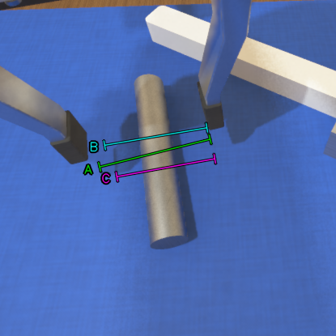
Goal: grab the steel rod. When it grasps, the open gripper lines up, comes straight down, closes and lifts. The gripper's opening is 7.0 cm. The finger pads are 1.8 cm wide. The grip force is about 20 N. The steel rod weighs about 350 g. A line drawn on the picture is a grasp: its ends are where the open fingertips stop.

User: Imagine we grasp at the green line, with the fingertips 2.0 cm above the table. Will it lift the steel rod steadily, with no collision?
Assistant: No.
